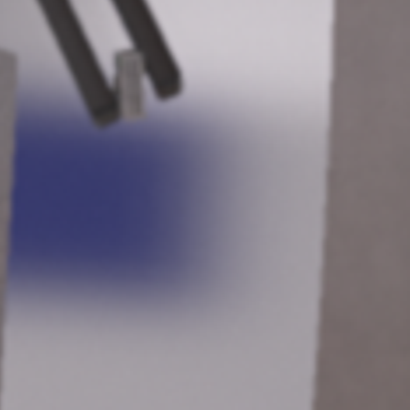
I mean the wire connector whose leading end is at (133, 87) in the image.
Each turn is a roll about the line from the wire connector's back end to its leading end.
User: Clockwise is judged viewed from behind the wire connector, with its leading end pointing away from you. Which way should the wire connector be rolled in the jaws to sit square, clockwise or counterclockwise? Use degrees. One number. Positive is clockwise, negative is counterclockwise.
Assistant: 20
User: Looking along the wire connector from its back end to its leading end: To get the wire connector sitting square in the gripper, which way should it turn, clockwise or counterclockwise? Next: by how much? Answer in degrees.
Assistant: 20° clockwise
